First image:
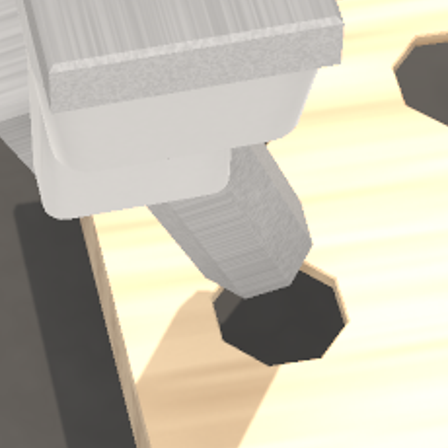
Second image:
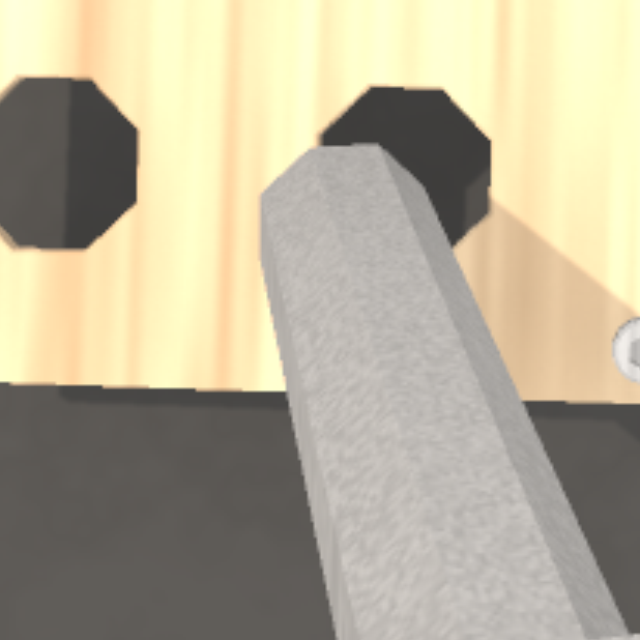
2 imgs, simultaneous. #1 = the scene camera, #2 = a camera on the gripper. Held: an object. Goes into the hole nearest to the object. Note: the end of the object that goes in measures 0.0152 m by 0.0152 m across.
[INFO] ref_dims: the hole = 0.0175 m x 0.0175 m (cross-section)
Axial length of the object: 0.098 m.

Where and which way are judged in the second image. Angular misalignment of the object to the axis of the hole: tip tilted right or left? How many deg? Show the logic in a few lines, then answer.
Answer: Tip at (340, 216)
50 mm back along its center line: (458, 578)
If it were straight, that would be at (224, 319)
The difference has a component of 223.9 px right
At about 16.27 px/mm, that's 223.9 / 16.27 = 13.8 mm
Its back end leans asin(13.8 / 50) = 16° that way, so its tip points left
Answer: 16 degrees left

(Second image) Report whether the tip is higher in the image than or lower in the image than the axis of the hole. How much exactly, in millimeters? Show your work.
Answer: Tip at (340, 216), hole at (403, 175)
Gap along the axis ≈ 9.8 mm
Pushed straight in, it lands at (354, 204)
Its miss has a component of 29.8 px down in the image
Scale that way ≈ 9.98 px/mm
Offset = 29.8 / 9.98 = 3.0 mm
Answer: 3.0 mm lower

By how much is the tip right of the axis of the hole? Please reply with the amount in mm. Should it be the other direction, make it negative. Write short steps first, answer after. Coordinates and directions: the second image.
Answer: Tip at (340, 216), hole at (403, 175)
Gap along the axis ≈ 9.8 mm
Pushed straight in, it lands at (354, 204)
Its miss has a component of 49.2 px left
Scale that way ≈ 9.92 px/mm
Offset = 49.2 / 9.92 = 5.0 mm
Answer: -5.0

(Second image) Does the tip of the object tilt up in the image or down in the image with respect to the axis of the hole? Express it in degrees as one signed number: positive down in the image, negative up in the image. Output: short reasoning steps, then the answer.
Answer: Tip at (340, 216)
50 mm back along its center line: (458, 578)
If it were straight, that would be at (224, 319)
The difference has a component of 281.0 px down in the image
At about 16.48 px/mm, that's 281.0 / 16.48 = 17.1 mm
Its back end leans asin(17.1 / 50) = 20° that way, so its tip points up in the image
Answer: -20
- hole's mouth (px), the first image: (279, 308)
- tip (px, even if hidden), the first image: (254, 241)
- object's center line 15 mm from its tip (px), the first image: (232, 210)
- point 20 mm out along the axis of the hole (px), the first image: (291, 220)
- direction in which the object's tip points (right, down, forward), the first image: [0.27, 0.29, 0.92]
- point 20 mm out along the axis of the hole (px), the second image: (381, 196)
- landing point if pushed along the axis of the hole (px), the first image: (249, 283)
